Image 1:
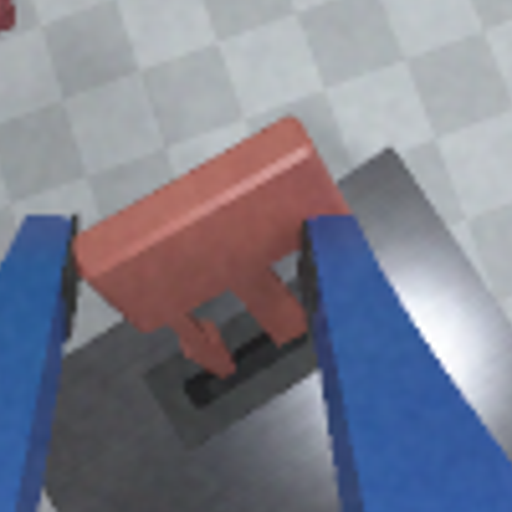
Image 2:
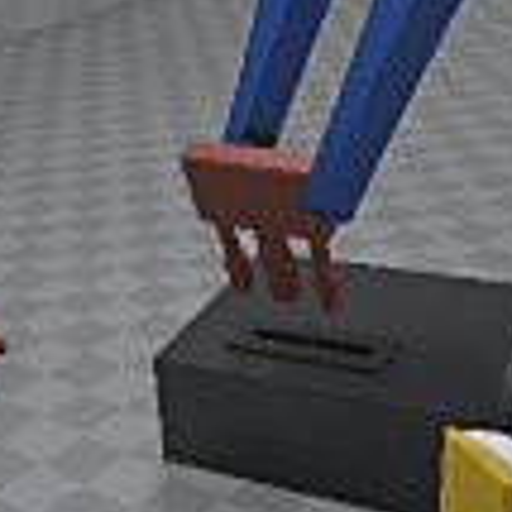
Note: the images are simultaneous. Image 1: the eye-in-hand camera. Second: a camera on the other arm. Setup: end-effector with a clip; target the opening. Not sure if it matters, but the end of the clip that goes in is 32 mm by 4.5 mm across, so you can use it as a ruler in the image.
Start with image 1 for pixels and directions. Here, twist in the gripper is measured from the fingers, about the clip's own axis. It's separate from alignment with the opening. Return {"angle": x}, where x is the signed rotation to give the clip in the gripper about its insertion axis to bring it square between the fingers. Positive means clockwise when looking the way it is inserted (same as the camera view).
{"angle": 22.5}
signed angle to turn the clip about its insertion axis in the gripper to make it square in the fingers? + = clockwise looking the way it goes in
+22.5°
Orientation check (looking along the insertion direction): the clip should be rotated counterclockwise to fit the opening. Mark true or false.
True
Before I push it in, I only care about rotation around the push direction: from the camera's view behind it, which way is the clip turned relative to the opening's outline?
Clockwise
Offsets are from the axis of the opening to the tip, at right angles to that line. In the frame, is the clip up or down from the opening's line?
It's up from the line in the frame.
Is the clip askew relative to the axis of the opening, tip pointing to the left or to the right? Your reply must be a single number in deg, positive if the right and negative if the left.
11.2
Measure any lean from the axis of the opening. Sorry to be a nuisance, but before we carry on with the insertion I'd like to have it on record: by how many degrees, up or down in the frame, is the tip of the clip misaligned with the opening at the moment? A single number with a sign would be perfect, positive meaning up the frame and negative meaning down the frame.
-19.3°
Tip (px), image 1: (291, 327)
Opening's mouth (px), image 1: (267, 348)
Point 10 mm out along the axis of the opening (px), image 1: (260, 347)
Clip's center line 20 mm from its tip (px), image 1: (254, 280)
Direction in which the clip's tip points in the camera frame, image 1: [0.35, 0.53, 0.77]
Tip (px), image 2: (288, 297)
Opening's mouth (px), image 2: (311, 342)
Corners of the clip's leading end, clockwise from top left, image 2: (243, 281), (341, 301), (335, 314), (236, 293)
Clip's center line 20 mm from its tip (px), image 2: (273, 244)
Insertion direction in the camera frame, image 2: [0.09, 0.86, 0.50]
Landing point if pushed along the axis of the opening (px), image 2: (289, 338)
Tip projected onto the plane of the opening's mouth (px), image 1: (297, 329)
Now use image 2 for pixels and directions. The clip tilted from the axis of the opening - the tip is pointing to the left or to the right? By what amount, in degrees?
Right, 9.0°
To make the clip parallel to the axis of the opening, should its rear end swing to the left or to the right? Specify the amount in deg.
Right, 9.0°
